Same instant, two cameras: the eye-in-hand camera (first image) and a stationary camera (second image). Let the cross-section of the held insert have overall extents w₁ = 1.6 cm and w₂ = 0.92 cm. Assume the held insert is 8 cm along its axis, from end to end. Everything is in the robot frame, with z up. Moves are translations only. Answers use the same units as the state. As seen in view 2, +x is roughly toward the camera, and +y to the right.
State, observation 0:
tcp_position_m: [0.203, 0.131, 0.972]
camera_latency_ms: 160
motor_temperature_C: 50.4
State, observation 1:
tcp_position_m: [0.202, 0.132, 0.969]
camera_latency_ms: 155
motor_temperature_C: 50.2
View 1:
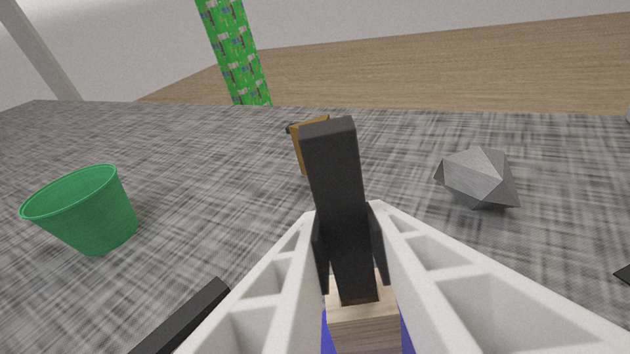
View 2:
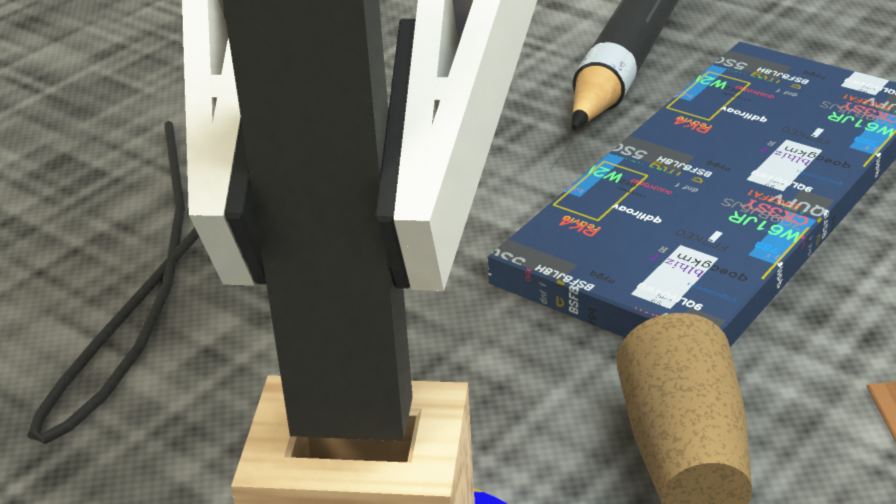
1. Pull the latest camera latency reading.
155 ms

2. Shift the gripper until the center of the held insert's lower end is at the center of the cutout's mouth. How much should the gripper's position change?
[0.000, 0.000, -0.003]

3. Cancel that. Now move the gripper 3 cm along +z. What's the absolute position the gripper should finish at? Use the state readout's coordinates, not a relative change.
[0.202, 0.132, 0.999]
